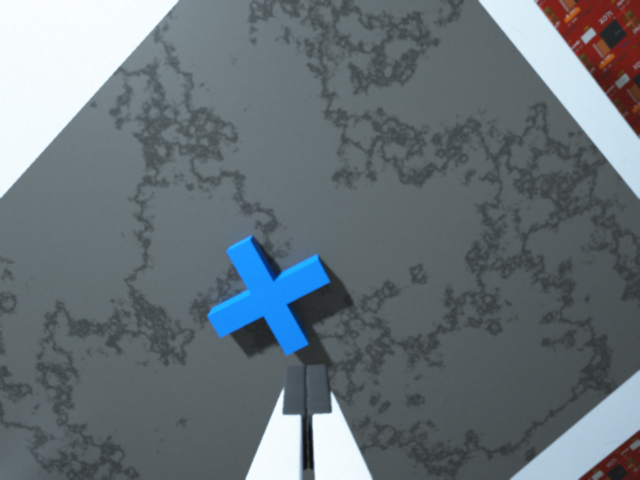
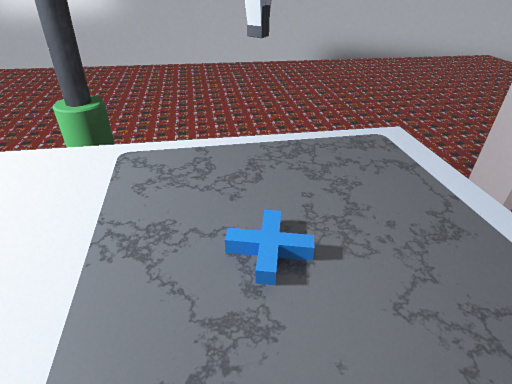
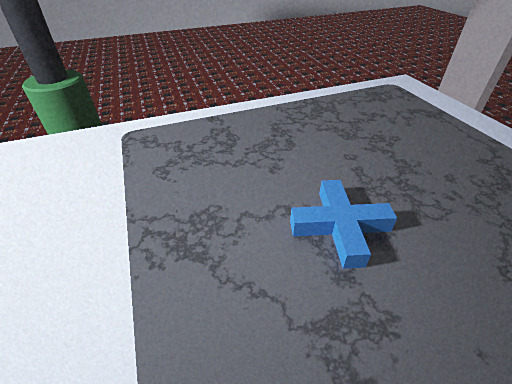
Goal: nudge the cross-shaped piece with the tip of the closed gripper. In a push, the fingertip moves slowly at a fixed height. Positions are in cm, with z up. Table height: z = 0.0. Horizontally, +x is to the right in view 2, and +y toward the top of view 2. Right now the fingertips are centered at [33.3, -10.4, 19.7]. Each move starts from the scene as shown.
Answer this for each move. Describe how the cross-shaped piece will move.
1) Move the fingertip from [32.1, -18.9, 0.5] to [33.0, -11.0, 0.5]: It slides, and turns clockwise by about 50° (seen from above).
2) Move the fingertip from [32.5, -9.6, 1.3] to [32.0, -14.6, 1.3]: It slides, and turns counterclockwise by about 25° (seen from above).
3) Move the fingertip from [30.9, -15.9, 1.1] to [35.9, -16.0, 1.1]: It slides, and turns counterclockwise by about 25° (seen from above).
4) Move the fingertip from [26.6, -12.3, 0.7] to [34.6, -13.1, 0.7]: It slides, and turns clockwise by about 15° (seen from above).
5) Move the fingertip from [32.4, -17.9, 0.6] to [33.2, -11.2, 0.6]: It slides, and turns clockwise by about 45° (seen from above).
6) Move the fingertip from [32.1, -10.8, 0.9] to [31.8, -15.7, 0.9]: It slides, and turns counterclockwise by about 35° (seen from above).
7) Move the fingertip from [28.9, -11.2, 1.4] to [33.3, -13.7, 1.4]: It slides, and turns counterclockwise by about 15° (seen from above).
